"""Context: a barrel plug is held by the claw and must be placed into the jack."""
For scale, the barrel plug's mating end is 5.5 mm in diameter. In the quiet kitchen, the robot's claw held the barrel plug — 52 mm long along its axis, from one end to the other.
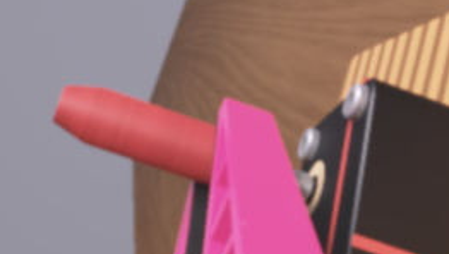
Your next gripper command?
It's lined up and straight, so slide it straight in.

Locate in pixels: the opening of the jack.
(312, 190)

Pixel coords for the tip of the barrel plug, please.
(311, 190)

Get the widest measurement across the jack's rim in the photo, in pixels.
32 px

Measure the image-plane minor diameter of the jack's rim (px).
9 px

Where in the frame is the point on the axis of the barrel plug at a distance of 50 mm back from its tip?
(70, 107)

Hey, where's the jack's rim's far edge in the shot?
(307, 188)

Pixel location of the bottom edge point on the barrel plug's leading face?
(308, 199)

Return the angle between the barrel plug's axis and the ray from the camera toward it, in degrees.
73.7°

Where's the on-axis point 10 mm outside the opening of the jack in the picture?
(265, 173)

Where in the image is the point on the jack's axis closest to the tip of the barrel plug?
(311, 189)

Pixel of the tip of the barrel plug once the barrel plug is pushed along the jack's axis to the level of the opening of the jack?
(312, 190)

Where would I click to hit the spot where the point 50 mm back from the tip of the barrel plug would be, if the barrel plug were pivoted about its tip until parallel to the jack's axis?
(71, 106)
